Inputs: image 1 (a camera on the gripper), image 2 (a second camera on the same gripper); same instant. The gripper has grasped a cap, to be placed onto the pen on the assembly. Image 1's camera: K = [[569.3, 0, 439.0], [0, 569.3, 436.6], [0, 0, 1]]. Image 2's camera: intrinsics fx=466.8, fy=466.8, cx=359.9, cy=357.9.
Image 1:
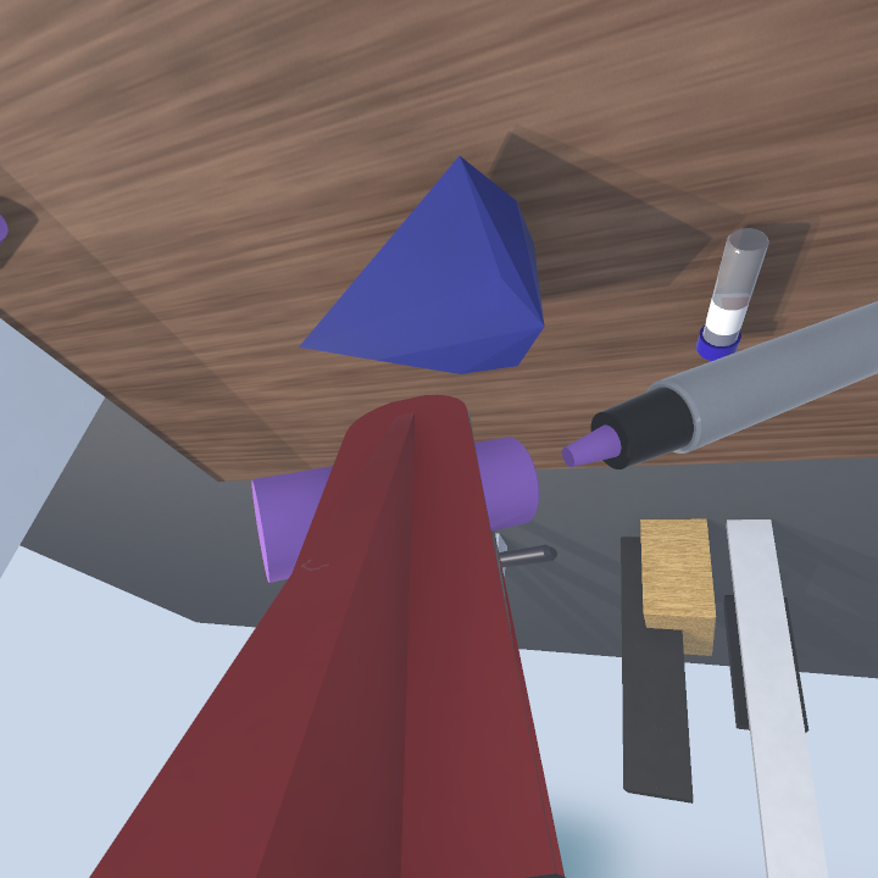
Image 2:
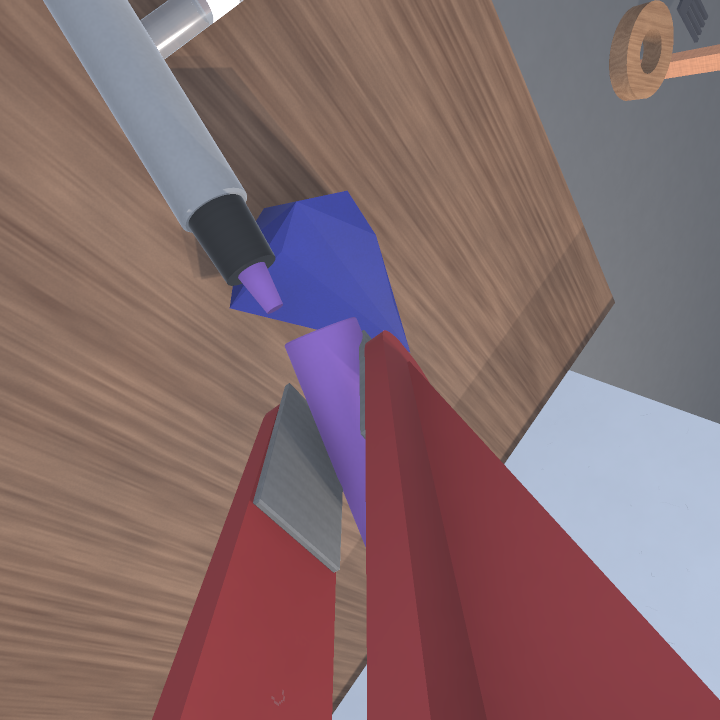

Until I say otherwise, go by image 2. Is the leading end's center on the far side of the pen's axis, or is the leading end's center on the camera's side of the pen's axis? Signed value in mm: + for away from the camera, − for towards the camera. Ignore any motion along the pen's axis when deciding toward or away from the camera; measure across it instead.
3.8
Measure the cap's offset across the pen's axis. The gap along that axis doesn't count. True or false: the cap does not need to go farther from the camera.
True
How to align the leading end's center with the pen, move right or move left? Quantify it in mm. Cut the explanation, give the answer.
left, 5.6 mm
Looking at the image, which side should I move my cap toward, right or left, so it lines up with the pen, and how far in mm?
Left, 5.6 mm
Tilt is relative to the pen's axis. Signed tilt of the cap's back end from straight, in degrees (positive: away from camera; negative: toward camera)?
+3.8°
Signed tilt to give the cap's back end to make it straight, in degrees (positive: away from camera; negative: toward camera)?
-3.8°
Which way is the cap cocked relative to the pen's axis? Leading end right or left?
right
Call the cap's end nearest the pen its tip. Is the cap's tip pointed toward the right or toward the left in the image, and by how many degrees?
Toward the right, 9.8°
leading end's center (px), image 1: [516, 480]
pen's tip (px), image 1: [568, 457]
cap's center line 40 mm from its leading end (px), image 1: [301, 522]
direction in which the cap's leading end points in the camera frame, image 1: [0.92, -0.15, 0.36]
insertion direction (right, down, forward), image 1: [0.90, -0.32, 0.29]
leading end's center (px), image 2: [320, 330]
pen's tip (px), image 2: [275, 308]
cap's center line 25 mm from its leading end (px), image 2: [363, 438]
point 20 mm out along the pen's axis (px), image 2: [326, 391]
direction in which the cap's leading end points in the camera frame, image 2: [-0.37, -0.93, -0.04]
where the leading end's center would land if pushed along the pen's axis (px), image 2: [300, 298]
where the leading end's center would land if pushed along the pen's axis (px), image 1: [553, 465]
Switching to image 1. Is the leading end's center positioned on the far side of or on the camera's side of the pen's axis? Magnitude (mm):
far side, 6.8 mm
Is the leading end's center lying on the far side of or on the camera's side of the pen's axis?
far side
